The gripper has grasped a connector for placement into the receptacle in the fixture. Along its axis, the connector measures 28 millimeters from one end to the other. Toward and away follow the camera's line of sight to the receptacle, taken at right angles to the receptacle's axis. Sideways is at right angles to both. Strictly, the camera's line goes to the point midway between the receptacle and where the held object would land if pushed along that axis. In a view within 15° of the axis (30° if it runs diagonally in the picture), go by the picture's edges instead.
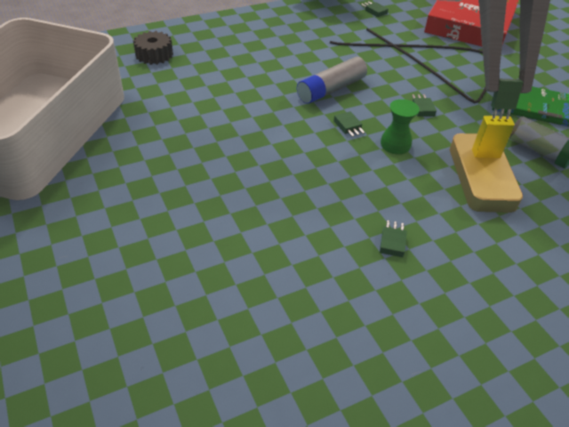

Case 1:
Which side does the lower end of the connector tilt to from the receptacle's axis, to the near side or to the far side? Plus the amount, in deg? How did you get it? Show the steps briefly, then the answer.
If it were straight, the connector would be seen about 58° from end-on
It's seen about 73° from end-on
Its top leans 73 - 58 = 15° to the far side, so its lower end points to the near side
Final answer: Near side, 15°

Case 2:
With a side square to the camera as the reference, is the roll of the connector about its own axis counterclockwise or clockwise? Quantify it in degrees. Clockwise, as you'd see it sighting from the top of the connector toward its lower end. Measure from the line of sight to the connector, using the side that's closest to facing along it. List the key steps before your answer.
Across its lower end, its midline runs from [492, 118] to [508, 118]
Square to the camera, that would run from [491, 117] to [508, 120]
So it's rolled about 25° counterclockwise
Final answer: Counterclockwise, 25°

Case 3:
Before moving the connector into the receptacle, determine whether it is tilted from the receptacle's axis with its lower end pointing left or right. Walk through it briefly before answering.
Lower end at [500, 118]
20 mm back along its center line: [507, 91]
If it were straight, that would be at [509, 95]
The difference has a component of 3.4 px left
At about 1.49 px/mm, that's 3.4 / 1.49 = 2.3 mm
Its top leans asin(2.3 / 20) = 7° that way, so its lower end points right
Final answer: Right

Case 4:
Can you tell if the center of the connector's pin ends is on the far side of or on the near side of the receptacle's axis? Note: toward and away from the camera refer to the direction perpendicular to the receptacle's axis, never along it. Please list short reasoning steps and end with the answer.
Lower end at [500, 118], receptacle at [499, 120]
Gap along the axis ≈ 6.0 mm
Pushed straight in, it lands at [497, 125]
Its miss has a component of 5.4 px to the near side
Scale that way ≈ 0.76 px/mm
Offset = 5.4 / 0.76 = 7.1 mm
Final answer: Near side
